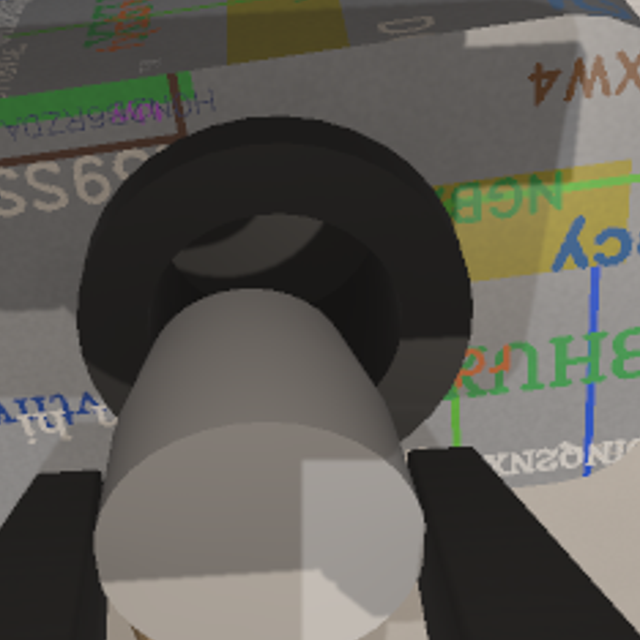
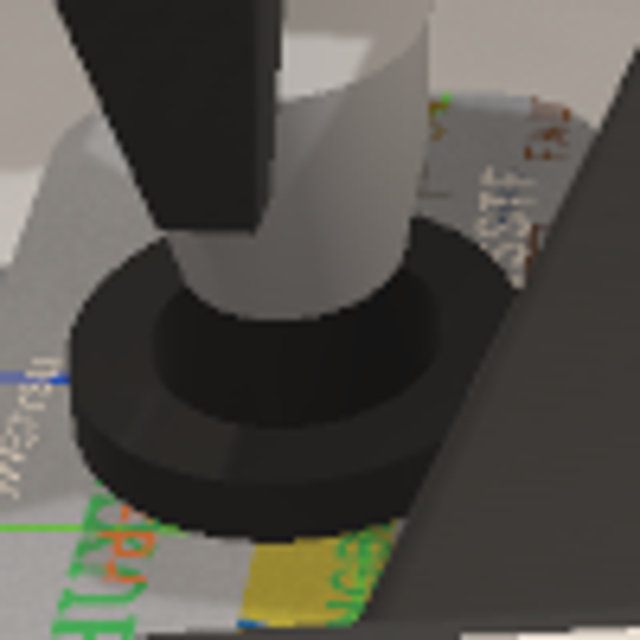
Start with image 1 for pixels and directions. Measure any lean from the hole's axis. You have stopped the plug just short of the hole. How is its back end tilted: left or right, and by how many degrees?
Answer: Right, 2°
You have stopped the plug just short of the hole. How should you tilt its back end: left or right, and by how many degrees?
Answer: Left, 2°
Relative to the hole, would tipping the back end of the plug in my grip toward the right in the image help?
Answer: No
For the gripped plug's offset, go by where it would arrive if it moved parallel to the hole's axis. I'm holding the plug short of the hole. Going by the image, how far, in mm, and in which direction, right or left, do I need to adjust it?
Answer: 2.6 mm, right
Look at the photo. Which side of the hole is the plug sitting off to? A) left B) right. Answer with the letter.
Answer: A
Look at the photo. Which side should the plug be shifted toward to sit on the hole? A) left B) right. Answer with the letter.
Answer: B
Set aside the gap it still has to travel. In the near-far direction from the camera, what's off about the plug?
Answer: It's too far from the camera.
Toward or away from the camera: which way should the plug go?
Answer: Toward the camera
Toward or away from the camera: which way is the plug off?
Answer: Away from the camera
